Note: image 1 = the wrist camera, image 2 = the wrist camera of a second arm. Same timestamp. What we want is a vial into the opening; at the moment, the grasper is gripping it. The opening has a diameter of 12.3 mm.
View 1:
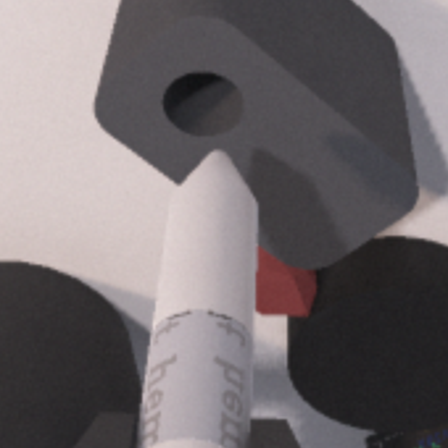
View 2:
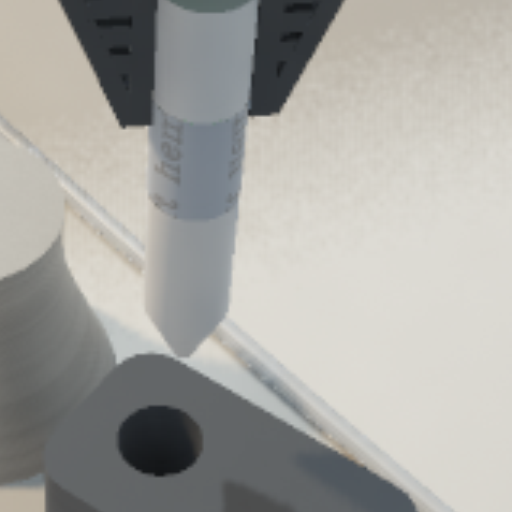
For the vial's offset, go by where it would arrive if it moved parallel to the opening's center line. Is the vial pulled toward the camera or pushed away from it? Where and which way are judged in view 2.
pushed
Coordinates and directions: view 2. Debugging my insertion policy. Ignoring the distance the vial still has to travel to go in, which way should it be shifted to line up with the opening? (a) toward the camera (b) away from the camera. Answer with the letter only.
a
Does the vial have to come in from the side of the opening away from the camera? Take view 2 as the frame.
Yes
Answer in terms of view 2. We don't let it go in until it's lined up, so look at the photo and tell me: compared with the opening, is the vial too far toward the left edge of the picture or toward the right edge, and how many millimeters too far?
Toward the right edge, 2 mm
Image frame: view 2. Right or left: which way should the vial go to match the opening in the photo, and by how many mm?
Left, 2 mm
